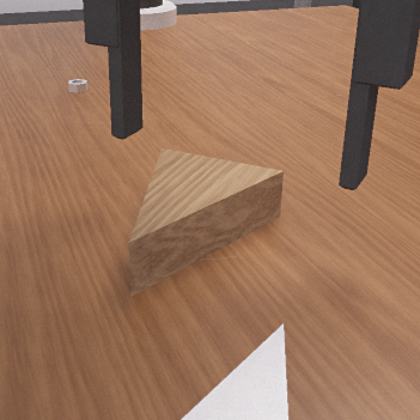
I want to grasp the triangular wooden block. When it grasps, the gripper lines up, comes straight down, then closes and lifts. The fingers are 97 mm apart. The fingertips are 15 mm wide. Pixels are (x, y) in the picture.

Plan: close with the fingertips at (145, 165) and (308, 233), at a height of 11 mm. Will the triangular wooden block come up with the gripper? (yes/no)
yes
